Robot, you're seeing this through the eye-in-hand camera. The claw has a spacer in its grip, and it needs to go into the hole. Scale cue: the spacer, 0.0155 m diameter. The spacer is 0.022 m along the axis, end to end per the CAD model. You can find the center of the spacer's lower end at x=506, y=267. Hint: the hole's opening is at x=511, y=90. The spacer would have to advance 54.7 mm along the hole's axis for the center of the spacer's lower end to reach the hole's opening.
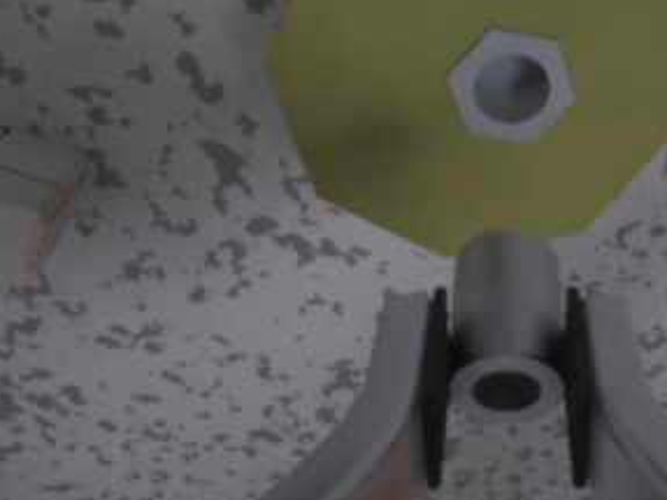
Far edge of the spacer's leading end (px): x=511, y=302
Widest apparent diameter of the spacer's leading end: 103 px
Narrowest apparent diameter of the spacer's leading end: 73 px
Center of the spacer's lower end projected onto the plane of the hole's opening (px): x=489, y=94
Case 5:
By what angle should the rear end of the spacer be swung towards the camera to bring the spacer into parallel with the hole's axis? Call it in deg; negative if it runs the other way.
3.6
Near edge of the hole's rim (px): x=507, y=54
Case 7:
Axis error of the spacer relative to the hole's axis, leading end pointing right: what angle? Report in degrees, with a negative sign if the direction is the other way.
4.0
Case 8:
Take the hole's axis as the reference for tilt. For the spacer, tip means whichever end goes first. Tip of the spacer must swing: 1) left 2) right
1
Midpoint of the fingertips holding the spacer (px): x=506, y=331
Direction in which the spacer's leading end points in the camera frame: [0.00, -0.67, 0.75]
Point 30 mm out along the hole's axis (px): x=523, y=170
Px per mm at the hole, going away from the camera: 4.3
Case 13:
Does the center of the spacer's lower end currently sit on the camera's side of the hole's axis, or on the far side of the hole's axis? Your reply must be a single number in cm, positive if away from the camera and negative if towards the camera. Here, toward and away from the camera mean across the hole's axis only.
0.0
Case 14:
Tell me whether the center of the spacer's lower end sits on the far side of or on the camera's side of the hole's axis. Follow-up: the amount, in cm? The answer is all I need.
0.0 cm
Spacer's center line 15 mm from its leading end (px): x=506, y=346
